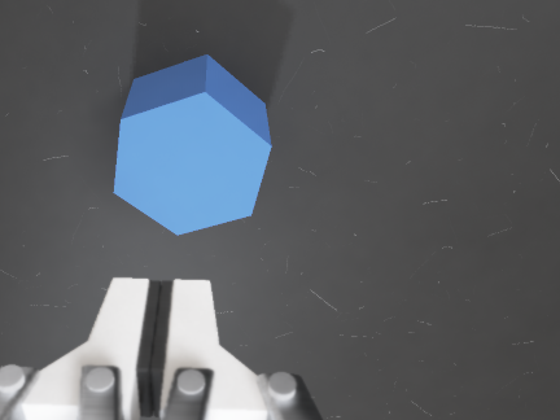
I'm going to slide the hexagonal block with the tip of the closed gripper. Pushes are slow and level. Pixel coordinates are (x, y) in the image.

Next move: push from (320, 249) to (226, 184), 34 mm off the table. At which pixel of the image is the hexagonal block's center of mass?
(192, 146)

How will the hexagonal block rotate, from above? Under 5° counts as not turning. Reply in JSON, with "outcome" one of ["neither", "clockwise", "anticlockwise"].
{"outcome": "neither"}
